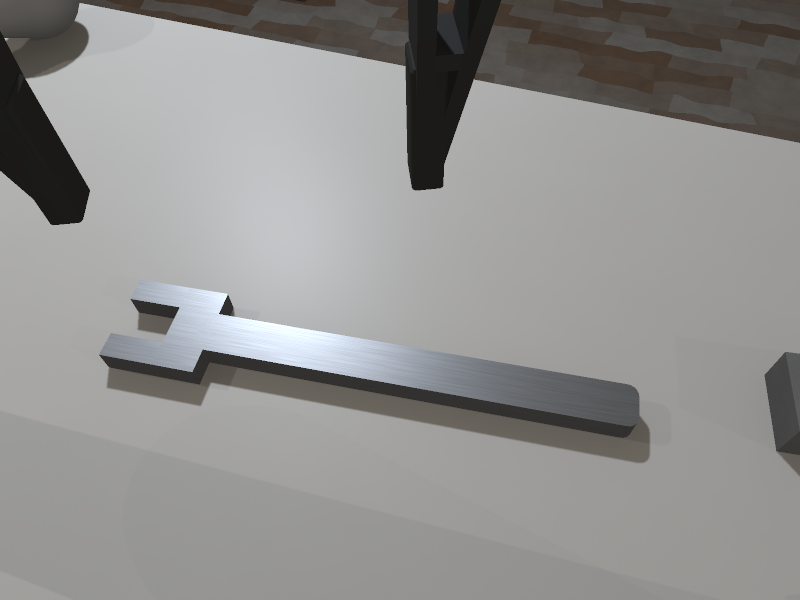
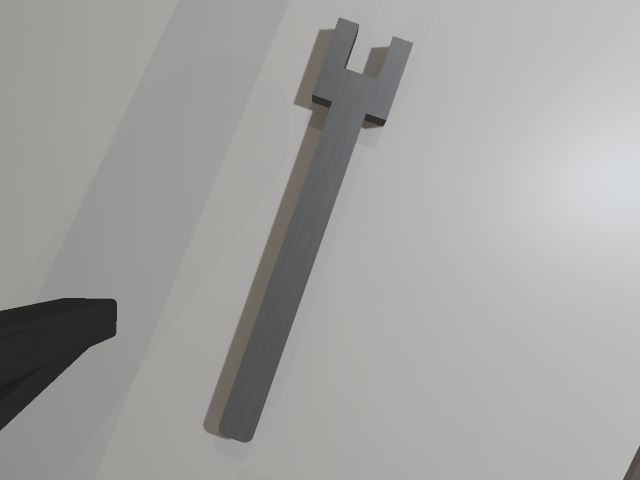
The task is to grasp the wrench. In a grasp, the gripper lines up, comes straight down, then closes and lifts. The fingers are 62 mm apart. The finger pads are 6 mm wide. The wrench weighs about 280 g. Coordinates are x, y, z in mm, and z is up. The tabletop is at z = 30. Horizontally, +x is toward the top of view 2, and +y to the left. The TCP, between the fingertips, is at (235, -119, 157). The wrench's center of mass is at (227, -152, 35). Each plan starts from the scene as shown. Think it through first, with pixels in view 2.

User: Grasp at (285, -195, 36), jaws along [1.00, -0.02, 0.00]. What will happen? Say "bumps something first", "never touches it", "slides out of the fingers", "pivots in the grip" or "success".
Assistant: Open fingertips: (403, 158) and (404, 26)
Their height above the table: 6 mm
Way in: clear.
The fingers overlap it by 4 mm from their tips.
They meet a corner or a slope.
That's too steep for friction to hold.
Answer: slides out of the fingers

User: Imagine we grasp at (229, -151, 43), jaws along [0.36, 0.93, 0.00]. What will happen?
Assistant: Open fingertips: (246, 185) and (375, 235)
Their height above the table: 13 mm
Way in: clear.
Between the pads: nothing. They close 3 mm short of it.
Answer: The fingers miss it, and close on air.

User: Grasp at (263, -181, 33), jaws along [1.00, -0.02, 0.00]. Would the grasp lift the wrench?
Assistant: Open fingertips: (373, 206) and (375, 75)
Their height above the table: 3 mm
Way in: a finger hits the wrench at (386, 68).
Answer: No
